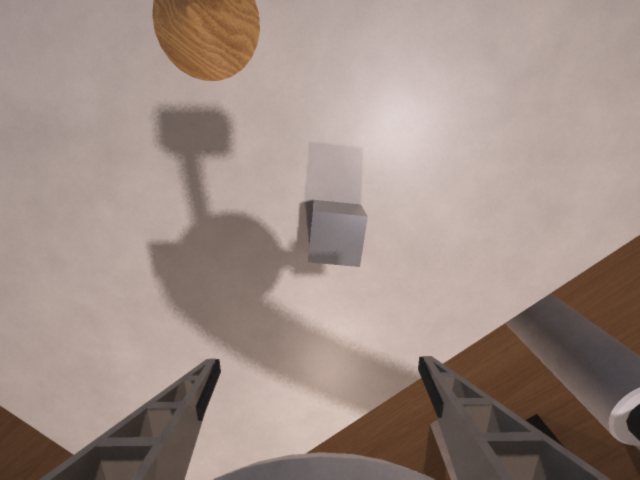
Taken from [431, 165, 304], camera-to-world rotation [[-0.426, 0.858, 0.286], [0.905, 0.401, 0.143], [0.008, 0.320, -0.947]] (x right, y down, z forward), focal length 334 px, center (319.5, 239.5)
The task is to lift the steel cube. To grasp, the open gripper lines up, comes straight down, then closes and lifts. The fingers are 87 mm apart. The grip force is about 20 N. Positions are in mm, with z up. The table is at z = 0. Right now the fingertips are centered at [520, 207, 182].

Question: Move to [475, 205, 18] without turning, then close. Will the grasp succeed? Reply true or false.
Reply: false

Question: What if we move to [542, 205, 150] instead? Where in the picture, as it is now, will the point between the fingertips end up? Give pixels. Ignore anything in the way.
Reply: [299, 353]

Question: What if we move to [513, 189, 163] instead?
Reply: [291, 313]
